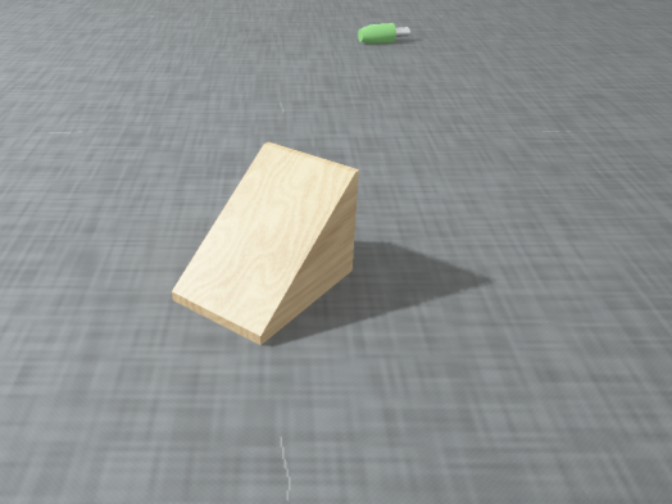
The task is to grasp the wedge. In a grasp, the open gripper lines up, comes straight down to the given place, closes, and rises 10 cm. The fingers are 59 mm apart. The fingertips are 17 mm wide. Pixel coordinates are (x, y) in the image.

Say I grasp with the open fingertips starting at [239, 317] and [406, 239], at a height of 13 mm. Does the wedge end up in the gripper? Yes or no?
No
